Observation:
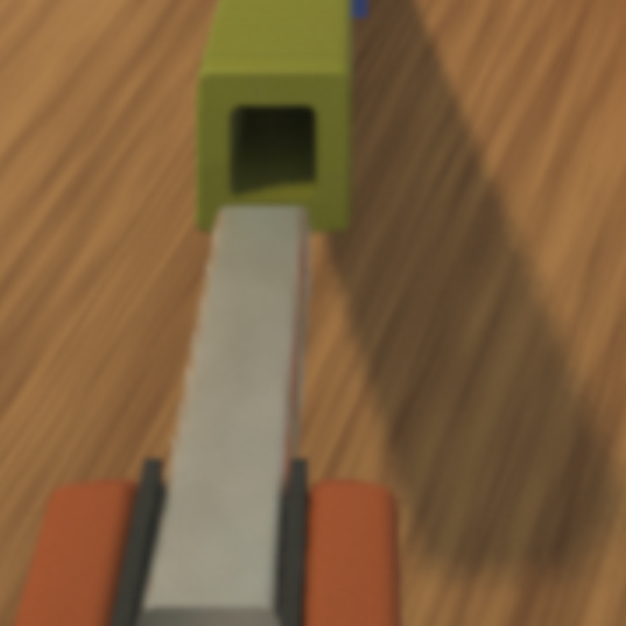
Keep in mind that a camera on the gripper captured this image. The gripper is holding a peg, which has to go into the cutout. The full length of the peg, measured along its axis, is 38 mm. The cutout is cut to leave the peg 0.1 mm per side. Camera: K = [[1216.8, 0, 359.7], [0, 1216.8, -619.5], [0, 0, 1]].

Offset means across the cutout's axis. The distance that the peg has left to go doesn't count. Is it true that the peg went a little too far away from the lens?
Yes
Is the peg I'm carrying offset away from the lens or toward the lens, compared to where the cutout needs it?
It's offset away from the lens.
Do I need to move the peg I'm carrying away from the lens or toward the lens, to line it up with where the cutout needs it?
I need to move it toward the lens.
